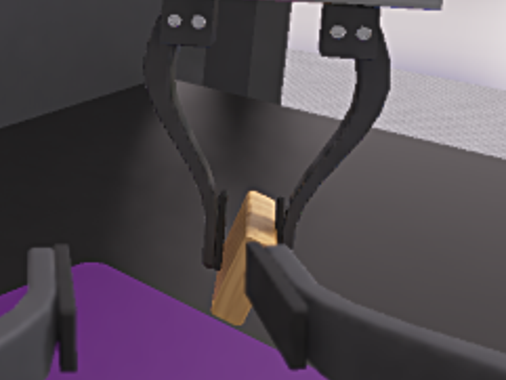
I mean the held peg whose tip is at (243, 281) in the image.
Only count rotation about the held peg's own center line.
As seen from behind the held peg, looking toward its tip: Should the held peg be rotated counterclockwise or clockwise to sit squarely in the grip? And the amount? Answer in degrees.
18.8° clockwise
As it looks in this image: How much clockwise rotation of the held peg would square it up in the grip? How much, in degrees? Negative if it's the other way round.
-18.8
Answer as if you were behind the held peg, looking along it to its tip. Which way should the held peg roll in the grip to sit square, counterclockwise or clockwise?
Clockwise
